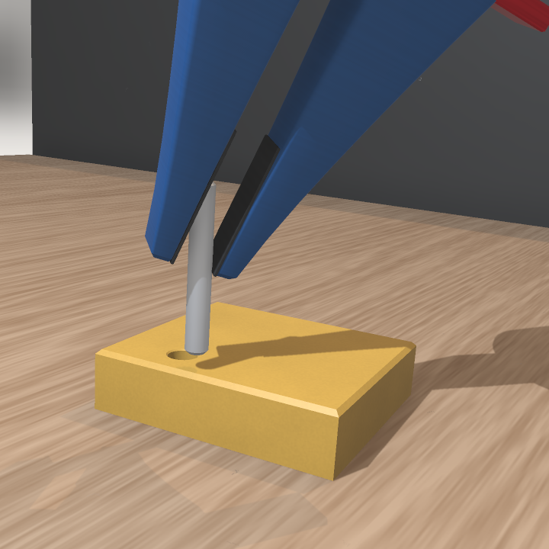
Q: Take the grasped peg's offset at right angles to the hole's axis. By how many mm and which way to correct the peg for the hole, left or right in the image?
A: 3.8 mm left

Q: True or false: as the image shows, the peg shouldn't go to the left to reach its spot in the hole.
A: False

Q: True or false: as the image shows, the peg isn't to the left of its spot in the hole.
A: True

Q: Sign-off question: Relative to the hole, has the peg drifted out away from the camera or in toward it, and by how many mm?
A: In toward the camera, 11.2 mm

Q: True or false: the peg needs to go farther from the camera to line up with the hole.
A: True
